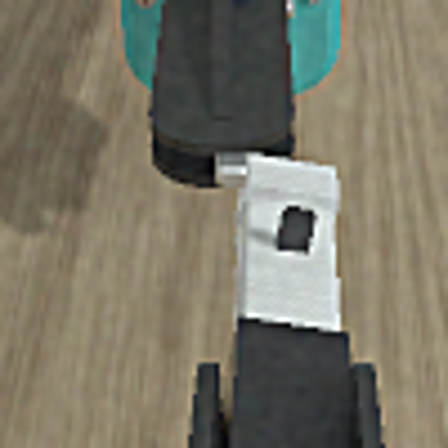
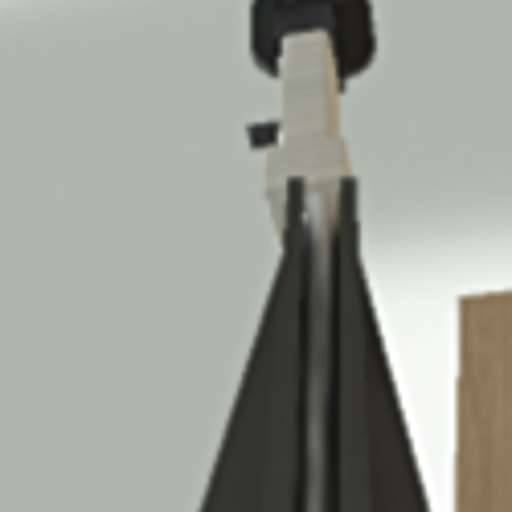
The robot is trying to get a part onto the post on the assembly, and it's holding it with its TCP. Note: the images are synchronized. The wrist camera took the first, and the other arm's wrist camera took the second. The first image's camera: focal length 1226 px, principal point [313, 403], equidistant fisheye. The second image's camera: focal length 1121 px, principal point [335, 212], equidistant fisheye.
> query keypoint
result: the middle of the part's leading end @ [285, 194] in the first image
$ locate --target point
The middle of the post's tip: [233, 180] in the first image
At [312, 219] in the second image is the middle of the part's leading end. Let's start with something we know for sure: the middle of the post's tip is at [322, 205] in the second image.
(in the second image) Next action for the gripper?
Roll the part 11 degrees anticlockwise, as seen from its rear end. Move the part 1.2 mm to the right and 7.7 mm toward the viewer. Then guide it straight on.
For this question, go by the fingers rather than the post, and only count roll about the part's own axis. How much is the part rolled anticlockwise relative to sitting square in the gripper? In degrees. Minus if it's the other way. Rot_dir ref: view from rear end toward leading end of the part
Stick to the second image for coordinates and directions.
-11
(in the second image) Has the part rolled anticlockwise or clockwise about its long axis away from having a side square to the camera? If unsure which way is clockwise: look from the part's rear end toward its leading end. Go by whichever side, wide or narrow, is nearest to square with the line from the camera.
Clockwise
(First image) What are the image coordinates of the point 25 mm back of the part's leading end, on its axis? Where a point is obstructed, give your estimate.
[285, 286]
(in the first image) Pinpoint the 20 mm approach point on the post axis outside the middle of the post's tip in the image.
[233, 251]
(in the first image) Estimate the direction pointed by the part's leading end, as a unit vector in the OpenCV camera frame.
[-0.02, -0.63, 0.78]
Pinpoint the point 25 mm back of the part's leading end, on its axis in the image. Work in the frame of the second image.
[311, 117]
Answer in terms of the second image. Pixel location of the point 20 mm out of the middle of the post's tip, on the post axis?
[323, 122]
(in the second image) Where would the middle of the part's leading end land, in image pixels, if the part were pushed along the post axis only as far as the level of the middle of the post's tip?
[311, 250]
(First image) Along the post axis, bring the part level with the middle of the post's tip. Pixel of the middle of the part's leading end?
[283, 171]
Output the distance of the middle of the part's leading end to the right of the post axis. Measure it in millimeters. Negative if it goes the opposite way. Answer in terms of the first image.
+7.7
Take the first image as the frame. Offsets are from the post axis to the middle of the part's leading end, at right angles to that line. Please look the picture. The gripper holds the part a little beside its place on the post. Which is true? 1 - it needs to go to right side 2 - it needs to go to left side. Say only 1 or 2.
2
